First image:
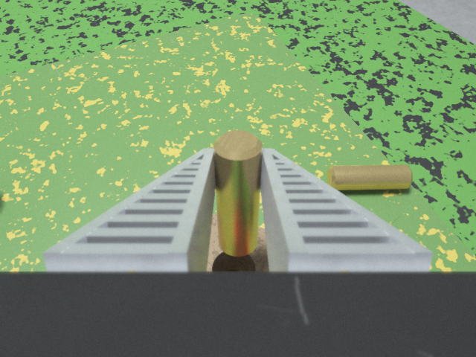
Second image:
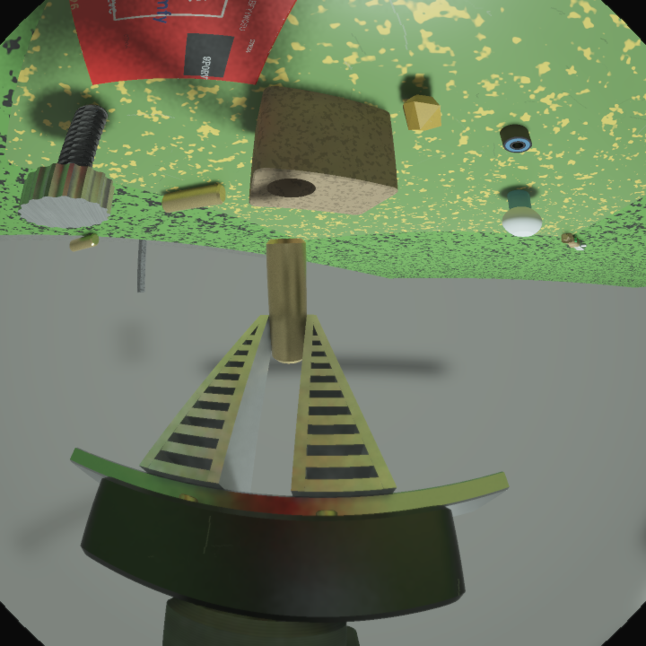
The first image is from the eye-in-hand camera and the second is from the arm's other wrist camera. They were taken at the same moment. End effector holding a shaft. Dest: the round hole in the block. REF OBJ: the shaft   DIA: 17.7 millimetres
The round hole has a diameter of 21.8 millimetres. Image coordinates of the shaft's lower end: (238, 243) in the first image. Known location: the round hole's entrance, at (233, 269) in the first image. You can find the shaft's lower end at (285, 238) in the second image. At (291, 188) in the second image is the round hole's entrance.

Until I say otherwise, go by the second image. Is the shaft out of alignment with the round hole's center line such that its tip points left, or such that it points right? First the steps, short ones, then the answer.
Tip at (285, 238)
50 mm back along its center line: (289, 344)
If it were straight, that would be at (286, 352)
The difference has a component of 3.3 px right
At about 2.16 px/mm, that's 3.3 / 2.16 = 1.5 mm
Its back end leans asin(1.5 / 50) = 2° that way, so its tip points left
Answer: Left
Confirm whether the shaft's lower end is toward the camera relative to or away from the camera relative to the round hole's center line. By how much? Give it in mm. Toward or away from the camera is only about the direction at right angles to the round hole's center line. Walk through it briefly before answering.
The second image: tip at (285, 238), round hole at (291, 188)
The first image: tip at (238, 243), round hole at (233, 269)
Let g be the gap along the axis, d the offset away from the second image's camera, and s the offset to the right in the second image
s ≈ -1.8 mm
In the second image it looks 22.0 mm out along the axis: 0.92 g + 0.4 d = 22.0
In the first image it looks 11.2 mm out along the axis: 0.38 g + 0.91 d + 0.15 s = 11.2
Solving: g = 22.5 mm, d = 3.2 mm
Answer: Away, 3.2 mm
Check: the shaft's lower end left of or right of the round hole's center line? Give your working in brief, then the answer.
Tip at (285, 238), round hole at (291, 188)
Gap along the axis ≈ 22.7 mm
Pushed straight in, it lands at (287, 191)
Its miss has a component of 4.0 px left
Scale that way ≈ 2.23 px/mm
Offset = 4.0 / 2.23 = 1.8 mm
Answer: Left
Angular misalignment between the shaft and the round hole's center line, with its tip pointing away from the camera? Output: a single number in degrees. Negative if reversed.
-13
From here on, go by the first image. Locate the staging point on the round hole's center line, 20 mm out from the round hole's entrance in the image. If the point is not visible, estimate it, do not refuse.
(233, 251)
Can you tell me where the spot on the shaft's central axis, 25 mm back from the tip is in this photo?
(238, 204)
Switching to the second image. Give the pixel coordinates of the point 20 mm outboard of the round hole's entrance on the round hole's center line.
(290, 230)
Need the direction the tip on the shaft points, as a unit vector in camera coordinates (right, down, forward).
[0.00, -0.95, -0.32]
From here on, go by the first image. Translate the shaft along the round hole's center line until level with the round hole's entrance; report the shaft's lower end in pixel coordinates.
(238, 263)
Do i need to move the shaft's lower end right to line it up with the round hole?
No
